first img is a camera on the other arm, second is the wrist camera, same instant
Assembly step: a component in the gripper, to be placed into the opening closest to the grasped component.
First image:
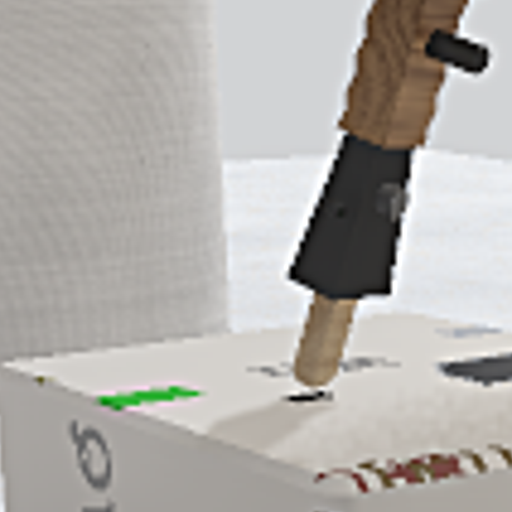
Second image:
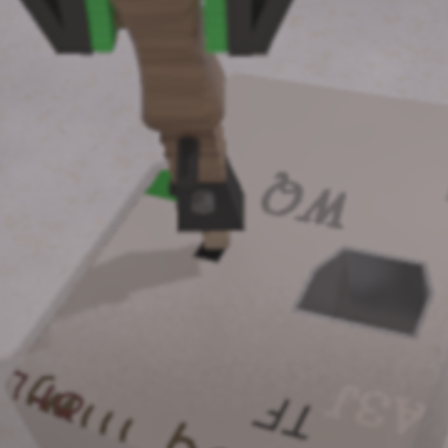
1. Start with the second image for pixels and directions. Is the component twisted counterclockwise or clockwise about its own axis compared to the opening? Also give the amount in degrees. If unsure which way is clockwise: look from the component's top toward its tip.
Can't tell exactly from this view: somewhere between 13 deg counterclockwise and 45 deg counterclockwise. A closer look or another angle would help.
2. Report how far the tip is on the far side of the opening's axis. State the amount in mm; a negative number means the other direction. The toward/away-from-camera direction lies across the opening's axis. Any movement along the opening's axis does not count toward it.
0.6
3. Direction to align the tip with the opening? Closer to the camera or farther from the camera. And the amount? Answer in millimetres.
0.6 mm closer
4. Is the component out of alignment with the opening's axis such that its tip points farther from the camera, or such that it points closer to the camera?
Farther
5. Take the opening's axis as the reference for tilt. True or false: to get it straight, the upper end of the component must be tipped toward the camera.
False
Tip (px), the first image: (311, 384)
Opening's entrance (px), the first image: (310, 396)
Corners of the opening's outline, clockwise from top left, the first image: (282, 397), (320, 391), (337, 396), (299, 402)
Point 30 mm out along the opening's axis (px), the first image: (296, 94)
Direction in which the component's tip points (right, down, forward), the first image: [-0.27, 0.90, 0.34]
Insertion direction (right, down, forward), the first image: [0.04, 0.97, 0.23]
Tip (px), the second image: (218, 242)
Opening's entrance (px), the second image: (209, 252)
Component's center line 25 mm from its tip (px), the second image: (199, 165)
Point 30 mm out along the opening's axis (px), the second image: (171, 103)
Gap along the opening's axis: 1.0 mm
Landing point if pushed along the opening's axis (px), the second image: (219, 246)
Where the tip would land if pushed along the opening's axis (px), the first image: (311, 393)
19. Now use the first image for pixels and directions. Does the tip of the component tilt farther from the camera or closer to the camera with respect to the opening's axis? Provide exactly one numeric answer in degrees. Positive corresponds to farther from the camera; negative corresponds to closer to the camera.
8
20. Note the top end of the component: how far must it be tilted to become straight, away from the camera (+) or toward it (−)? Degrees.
8°
